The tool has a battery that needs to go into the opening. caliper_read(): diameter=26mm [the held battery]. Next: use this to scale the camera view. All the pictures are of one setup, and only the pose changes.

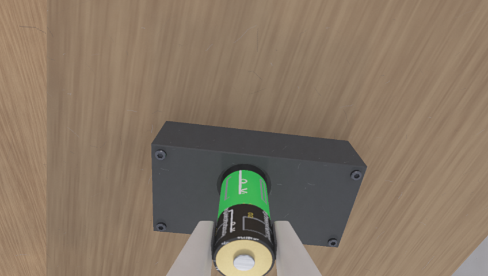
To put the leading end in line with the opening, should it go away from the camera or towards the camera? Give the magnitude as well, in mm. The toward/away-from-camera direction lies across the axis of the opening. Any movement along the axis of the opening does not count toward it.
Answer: 0.0 mm

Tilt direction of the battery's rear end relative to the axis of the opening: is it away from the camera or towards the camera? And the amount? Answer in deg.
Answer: 0.0°

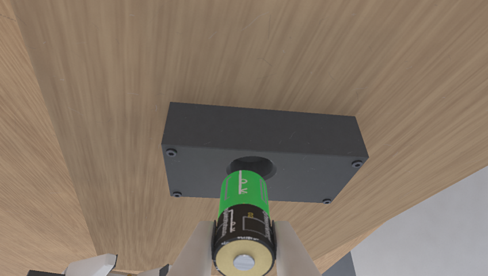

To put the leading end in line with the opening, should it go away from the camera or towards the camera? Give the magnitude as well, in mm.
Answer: Away, 6.5 mm

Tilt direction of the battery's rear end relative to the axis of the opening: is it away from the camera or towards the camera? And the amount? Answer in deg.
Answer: Towards, 26.2°

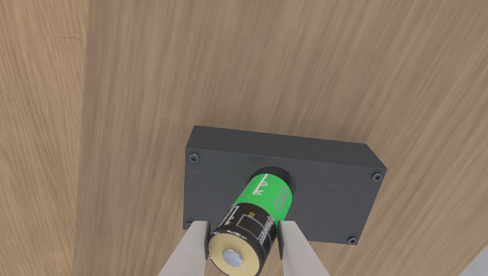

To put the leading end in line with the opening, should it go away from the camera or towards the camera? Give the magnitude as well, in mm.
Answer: Away, 5.3 mm

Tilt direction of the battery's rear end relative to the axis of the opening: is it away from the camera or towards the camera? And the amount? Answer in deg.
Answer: Towards, 6.4°

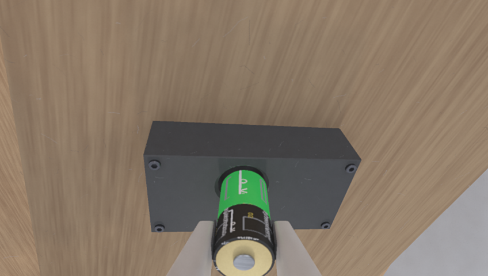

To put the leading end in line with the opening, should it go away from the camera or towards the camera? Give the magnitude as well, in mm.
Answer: Towards, 0.1 mm

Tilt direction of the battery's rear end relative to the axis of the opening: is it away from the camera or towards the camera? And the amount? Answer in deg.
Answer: Towards, 10.5°

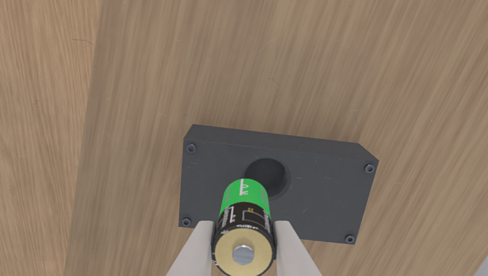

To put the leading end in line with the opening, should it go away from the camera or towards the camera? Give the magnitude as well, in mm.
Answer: Towards, 3.4 mm

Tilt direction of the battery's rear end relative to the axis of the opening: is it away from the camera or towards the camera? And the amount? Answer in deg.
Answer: Towards, 4.3°

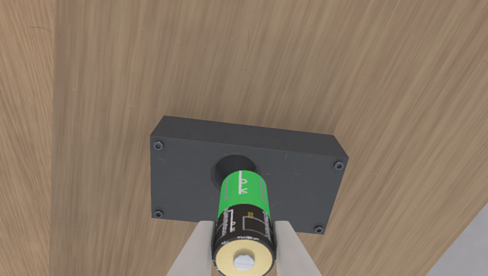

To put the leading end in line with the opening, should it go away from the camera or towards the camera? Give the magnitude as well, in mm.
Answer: Away, 1.7 mm

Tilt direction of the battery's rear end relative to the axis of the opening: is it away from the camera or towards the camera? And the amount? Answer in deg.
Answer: 0.0°

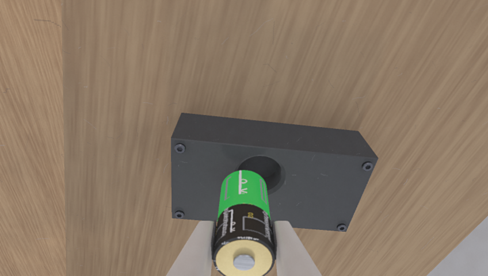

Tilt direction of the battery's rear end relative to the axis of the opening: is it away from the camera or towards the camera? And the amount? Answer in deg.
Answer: Towards, 4.7°
